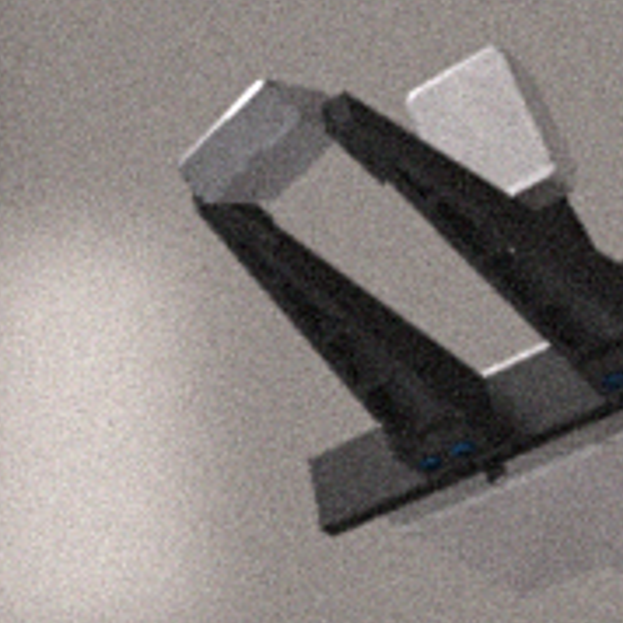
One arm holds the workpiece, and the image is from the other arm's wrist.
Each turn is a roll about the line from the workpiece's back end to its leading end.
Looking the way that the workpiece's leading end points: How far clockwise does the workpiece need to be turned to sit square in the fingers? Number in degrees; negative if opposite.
-14

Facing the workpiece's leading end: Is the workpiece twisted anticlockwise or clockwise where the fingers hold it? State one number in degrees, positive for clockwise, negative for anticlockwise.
-14

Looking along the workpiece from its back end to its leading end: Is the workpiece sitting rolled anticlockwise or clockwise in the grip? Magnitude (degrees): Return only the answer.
clockwise, 14°
